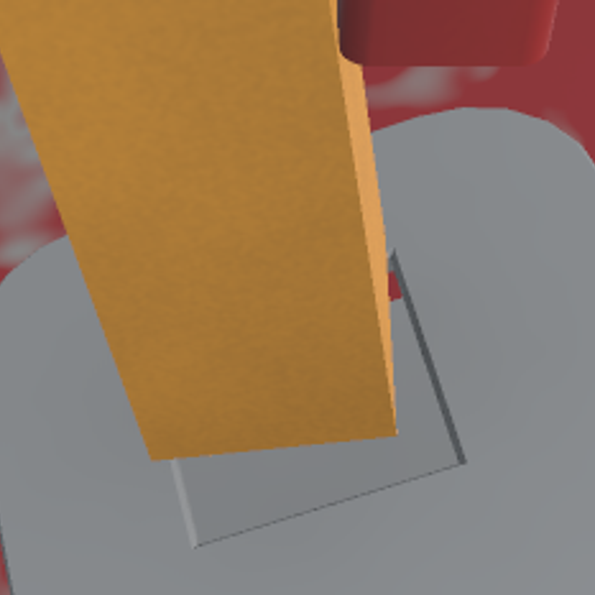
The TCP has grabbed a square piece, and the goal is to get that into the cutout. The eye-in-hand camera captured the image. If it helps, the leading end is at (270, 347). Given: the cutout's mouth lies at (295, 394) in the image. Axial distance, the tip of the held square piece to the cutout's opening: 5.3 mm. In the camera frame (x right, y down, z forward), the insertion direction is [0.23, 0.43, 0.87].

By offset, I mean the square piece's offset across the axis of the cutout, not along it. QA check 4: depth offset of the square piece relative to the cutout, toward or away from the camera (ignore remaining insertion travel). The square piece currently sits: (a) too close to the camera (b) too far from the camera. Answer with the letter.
b

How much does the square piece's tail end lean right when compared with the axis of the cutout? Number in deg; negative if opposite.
3

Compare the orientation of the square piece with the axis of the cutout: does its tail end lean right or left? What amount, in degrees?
3° right

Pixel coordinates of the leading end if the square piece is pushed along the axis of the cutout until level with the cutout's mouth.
(281, 382)

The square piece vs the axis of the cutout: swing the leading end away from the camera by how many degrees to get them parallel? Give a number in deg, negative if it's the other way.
-1

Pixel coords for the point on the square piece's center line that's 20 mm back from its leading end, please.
(233, 196)

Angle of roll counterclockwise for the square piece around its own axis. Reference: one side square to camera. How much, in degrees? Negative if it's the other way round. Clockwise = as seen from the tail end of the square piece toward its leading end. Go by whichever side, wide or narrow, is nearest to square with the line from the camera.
-10

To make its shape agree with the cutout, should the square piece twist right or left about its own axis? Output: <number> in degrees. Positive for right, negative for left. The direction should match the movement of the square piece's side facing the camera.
12

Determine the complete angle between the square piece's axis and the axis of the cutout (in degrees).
3
